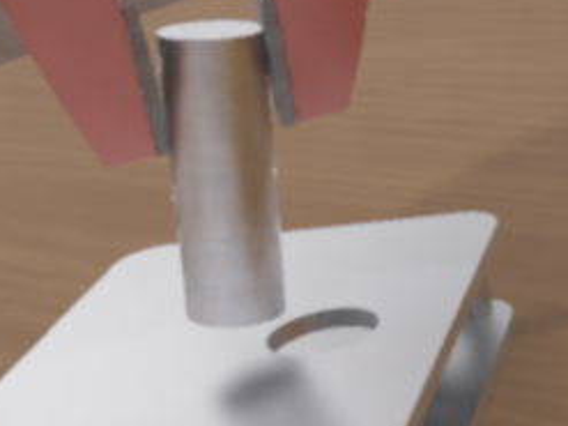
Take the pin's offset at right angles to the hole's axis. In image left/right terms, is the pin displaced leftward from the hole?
Yes

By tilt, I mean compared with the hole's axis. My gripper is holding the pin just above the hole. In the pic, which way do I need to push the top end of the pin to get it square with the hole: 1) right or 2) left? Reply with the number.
2

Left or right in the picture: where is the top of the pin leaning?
Right
